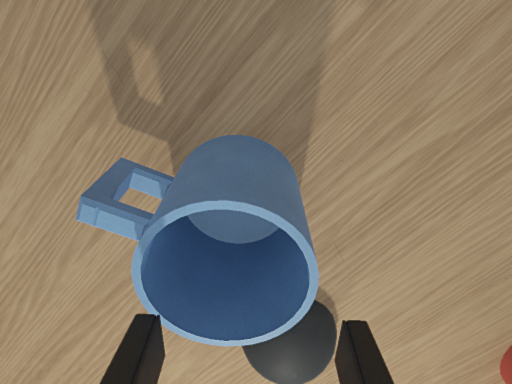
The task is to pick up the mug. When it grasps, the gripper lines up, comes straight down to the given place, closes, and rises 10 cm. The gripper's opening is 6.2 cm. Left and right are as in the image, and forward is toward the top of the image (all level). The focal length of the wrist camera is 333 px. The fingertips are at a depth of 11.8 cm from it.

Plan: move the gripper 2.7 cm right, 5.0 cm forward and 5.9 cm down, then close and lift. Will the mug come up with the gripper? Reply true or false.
false
